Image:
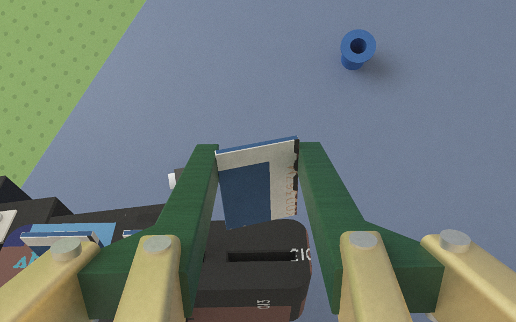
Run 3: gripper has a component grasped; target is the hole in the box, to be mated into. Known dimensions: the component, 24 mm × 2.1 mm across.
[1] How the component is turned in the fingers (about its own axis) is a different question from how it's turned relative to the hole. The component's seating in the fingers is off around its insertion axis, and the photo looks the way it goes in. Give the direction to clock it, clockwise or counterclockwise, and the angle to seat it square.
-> clockwise, 14°
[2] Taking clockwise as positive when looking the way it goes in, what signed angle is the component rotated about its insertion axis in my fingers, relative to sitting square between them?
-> -14°
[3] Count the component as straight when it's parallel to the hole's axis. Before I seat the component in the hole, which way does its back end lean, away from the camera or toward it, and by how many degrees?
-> Away from the camera, by 10 degrees.
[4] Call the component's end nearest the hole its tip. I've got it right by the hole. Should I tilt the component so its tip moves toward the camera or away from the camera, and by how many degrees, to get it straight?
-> Tip away from the camera, 10°
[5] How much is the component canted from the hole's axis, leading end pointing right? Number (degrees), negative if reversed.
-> 1
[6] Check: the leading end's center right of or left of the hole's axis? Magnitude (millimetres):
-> 0.1 mm right
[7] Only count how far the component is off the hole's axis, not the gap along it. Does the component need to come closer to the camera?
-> Yes.
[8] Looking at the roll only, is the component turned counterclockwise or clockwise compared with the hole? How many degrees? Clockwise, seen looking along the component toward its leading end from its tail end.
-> 14° counterclockwise
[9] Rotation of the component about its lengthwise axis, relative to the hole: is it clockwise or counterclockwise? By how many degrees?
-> 14° counterclockwise
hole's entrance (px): (261, 256)
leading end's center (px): (261, 220)
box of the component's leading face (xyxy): [225, 210, 296, 230]
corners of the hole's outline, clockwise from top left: (227, 252), (295, 250), (296, 259), (227, 261)
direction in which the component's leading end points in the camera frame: [0.04, 0.77, 0.64]
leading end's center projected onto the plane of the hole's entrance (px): (261, 249)
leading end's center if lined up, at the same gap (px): (261, 227)
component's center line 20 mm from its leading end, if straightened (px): (261, 184)
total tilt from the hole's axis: 10°
